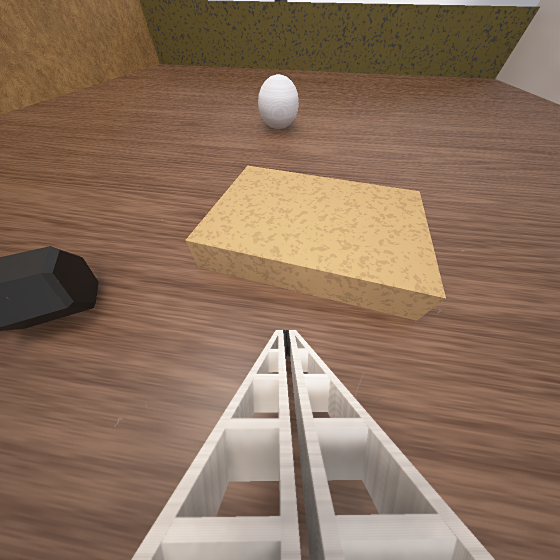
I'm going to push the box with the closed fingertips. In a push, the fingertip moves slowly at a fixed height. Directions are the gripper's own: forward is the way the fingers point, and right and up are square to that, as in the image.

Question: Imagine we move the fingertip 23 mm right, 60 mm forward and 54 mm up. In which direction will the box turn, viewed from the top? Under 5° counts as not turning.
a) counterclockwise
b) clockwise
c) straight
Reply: c

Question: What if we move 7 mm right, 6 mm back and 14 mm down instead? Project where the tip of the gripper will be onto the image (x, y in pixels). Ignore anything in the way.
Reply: (298, 362)

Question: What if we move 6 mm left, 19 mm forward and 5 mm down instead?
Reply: (275, 327)
